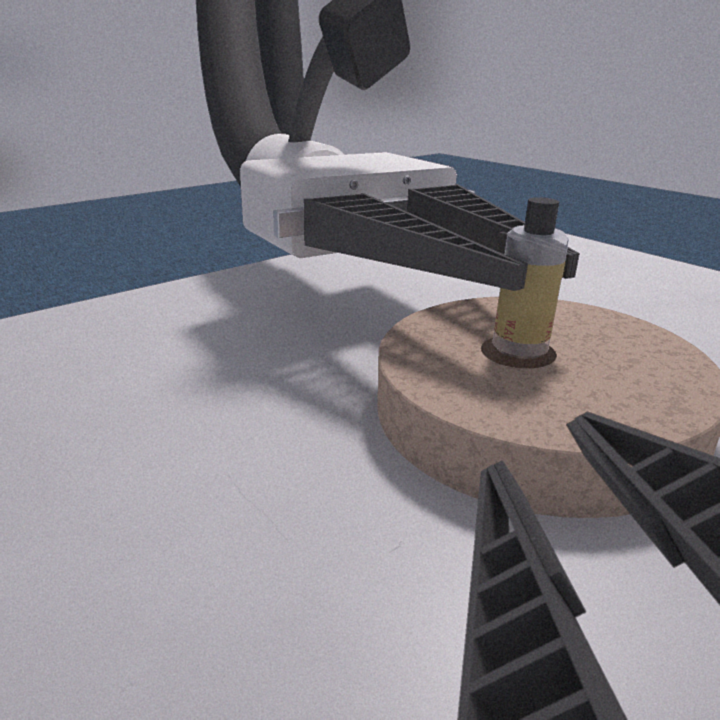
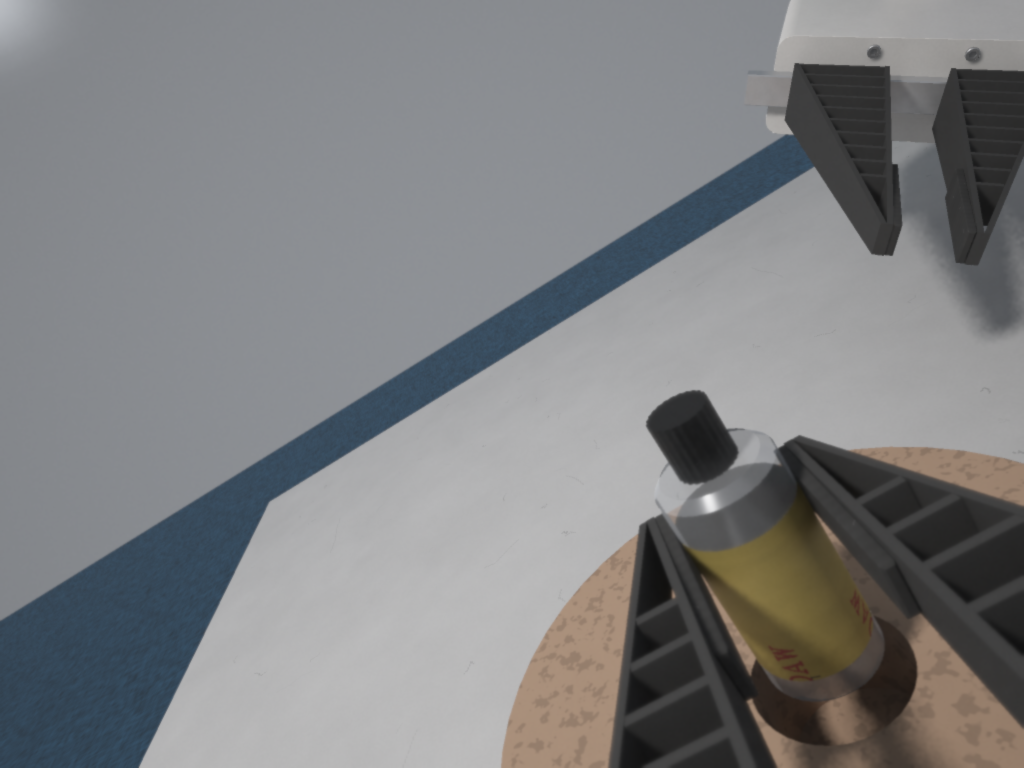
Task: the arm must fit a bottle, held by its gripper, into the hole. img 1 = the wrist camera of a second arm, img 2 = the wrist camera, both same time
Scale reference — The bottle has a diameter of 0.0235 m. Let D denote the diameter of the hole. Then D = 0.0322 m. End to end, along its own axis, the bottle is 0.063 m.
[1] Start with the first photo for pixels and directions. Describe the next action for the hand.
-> It's lined up and straight, so slide it straight in.
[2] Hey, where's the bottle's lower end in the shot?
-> [519, 348]
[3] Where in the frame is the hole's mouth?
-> [518, 351]
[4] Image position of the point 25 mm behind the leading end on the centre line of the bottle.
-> [528, 293]
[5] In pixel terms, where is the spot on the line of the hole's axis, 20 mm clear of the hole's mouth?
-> [523, 308]
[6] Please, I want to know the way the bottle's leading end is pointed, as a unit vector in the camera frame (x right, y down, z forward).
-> [-0.03, 0.90, 0.44]
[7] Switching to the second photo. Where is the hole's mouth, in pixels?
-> [828, 672]
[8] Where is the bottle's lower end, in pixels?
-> [826, 656]
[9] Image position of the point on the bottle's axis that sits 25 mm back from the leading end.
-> [771, 566]
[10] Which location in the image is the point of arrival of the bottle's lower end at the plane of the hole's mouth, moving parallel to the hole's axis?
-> [830, 664]
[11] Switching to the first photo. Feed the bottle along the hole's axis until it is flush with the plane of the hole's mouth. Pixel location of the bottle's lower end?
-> [519, 353]
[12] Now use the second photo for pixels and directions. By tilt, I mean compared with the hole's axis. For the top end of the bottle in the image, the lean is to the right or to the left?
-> left
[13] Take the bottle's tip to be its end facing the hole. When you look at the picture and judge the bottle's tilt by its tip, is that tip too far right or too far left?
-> The tip is too far right.
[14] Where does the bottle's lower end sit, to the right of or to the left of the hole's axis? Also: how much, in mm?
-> 1.0 mm right
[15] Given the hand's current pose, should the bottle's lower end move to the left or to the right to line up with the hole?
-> Left
